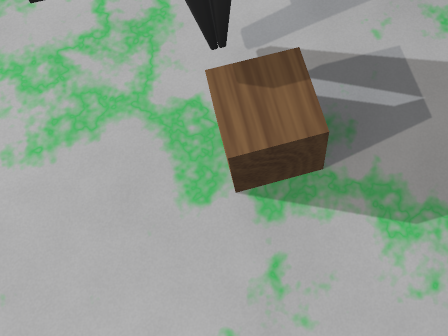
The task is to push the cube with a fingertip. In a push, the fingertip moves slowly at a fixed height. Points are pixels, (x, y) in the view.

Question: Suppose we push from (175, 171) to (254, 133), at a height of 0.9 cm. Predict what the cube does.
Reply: It slides along with almost no turn.
